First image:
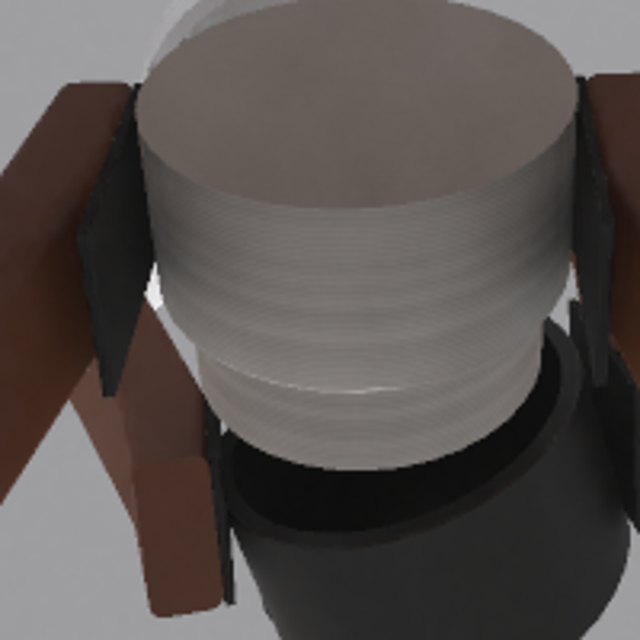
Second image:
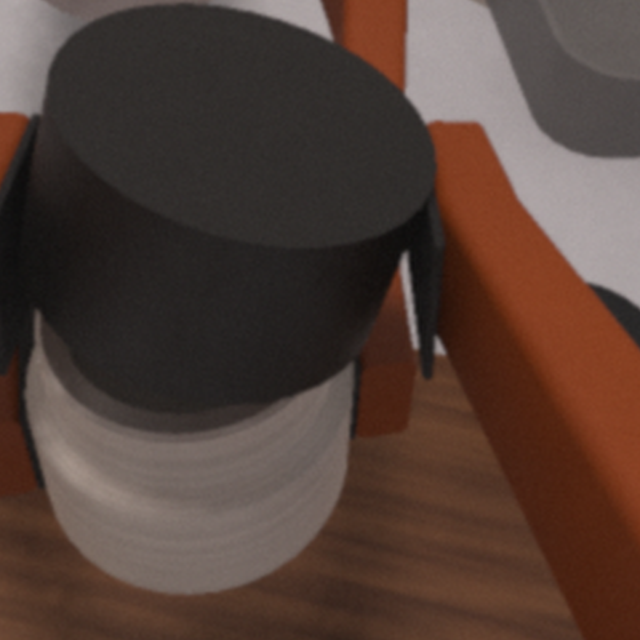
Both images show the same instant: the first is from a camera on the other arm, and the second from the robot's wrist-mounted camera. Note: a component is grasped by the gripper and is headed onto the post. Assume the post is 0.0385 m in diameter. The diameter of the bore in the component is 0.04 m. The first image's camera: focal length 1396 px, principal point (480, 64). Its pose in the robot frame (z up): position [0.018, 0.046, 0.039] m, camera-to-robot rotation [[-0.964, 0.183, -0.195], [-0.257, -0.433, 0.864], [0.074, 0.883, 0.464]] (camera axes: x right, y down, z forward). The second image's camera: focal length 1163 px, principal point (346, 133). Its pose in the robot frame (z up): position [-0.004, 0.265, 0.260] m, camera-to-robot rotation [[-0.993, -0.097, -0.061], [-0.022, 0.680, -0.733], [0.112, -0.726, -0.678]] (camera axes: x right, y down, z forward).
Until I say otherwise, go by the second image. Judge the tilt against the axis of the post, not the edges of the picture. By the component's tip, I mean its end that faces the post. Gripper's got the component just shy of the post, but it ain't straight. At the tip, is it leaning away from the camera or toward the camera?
Toward

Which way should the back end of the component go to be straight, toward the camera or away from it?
Toward the camera, by 7°.

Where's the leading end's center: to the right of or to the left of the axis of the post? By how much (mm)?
2 mm right

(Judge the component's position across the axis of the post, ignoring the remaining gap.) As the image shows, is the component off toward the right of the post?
Yes

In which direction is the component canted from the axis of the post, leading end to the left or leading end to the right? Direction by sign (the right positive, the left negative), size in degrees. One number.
-15
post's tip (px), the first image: (371, 352)
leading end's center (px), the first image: (395, 408)
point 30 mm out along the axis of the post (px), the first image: (381, 543)
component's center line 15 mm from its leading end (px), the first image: (432, 507)
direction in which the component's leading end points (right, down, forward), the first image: [-0.27, -0.89, -0.37]
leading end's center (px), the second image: (203, 264)
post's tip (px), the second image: (186, 307)
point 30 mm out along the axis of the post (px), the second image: (172, 141)
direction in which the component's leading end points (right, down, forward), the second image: [-0.29, 0.78, 0.55]
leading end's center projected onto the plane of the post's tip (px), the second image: (206, 307)
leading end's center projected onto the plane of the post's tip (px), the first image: (393, 349)

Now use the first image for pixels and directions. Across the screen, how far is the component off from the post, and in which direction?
2 mm to the right
